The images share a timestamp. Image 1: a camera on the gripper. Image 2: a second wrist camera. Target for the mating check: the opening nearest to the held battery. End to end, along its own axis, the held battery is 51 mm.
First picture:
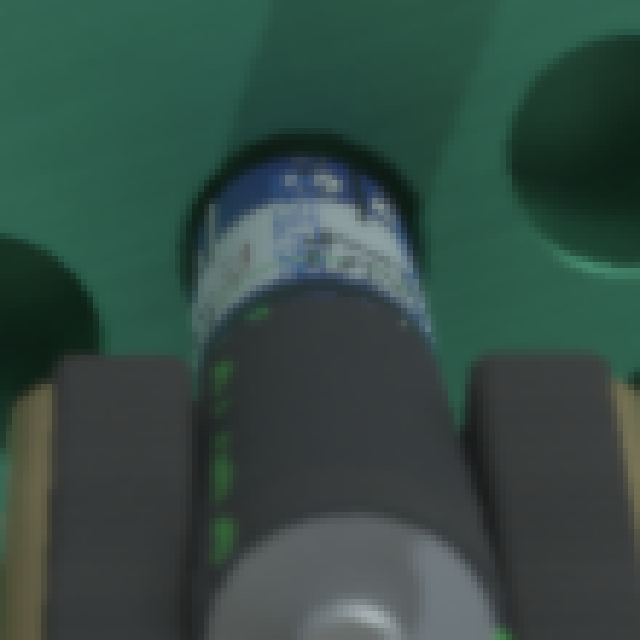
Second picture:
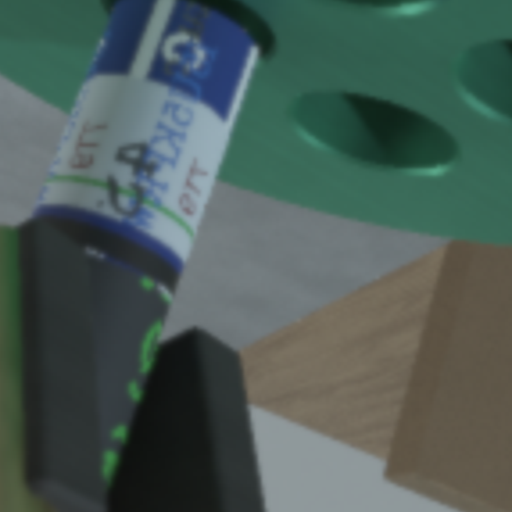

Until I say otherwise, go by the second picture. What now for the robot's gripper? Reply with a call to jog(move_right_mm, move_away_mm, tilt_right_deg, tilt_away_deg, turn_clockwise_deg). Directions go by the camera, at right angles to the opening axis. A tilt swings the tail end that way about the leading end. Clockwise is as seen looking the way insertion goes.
jog(-0.1, -0.2, 0, 0, 0)
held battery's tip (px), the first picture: (301, 255)
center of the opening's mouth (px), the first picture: (303, 252)
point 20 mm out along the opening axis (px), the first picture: (321, 369)
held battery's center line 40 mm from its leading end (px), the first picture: (337, 538)
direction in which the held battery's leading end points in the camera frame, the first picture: [0.02, -0.26, 0.97]
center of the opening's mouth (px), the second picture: (186, 22)
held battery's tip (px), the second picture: (184, 31)
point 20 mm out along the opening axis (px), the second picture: (115, 210)
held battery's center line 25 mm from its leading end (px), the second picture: (95, 271)
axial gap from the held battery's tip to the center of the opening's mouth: 0.1 cm
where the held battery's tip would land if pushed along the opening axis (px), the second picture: (187, 24)
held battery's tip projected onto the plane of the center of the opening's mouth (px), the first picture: (300, 251)
